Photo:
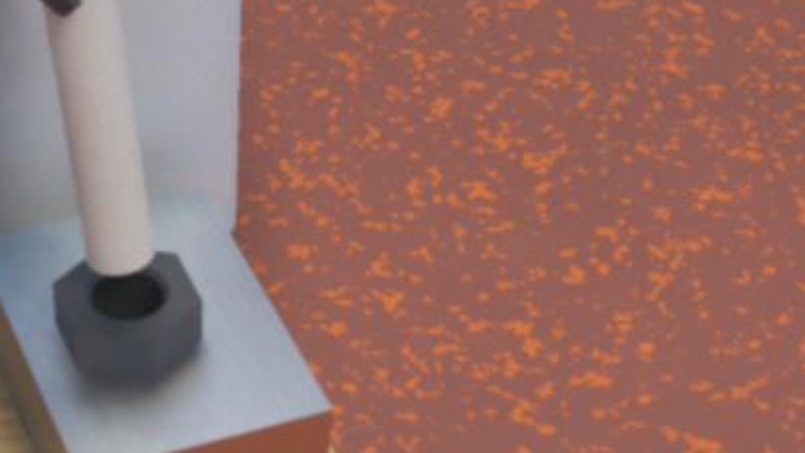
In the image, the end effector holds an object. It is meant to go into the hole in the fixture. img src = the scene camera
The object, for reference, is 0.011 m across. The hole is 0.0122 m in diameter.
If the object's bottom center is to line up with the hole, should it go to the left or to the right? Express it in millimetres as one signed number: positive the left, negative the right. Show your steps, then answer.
Bottom at (120, 254), hole at (127, 291)
Gap along the axis ≈ 7.3 mm
Pushed straight in, it lands at (121, 288)
Its miss has a component of 5.6 px to the left
Scale that way ≈ 6.12 px/mm
Offset = 5.6 / 6.12 = 0.9 mm
Final answer: -0.9
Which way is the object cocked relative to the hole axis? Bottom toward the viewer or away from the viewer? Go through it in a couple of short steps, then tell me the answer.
Bottom at (120, 254)
30 mm back along its center line: (94, 92)
If it were straight, that would be at (115, 103)
The difference has a component of 13.9 px away from the viewer
At about 4.0 px/mm, that's 13.9 / 4.0 = 3.5 mm
Its rear end leans asin(3.5 / 30) = 7° that way, so its bottom points toward the viewer
Final answer: Toward
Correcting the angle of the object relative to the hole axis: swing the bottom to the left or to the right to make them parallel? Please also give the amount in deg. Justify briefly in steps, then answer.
Bottom at (120, 254)
30 mm back along its center line: (94, 92)
If it were straight, that would be at (115, 103)
The difference has a component of 21.4 px to the left
At about 6.63 px/mm, that's 21.4 / 6.63 = 3.2 mm
Its rear end leans asin(3.2 / 30) = 6° that way, so its bottom points to the right
Final answer: Left, 6°
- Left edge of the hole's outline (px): (90, 292)
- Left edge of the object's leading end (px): (86, 258)
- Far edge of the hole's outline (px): (126, 267)
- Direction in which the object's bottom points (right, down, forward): [0.12, 0.77, 0.63]
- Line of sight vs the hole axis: 48°
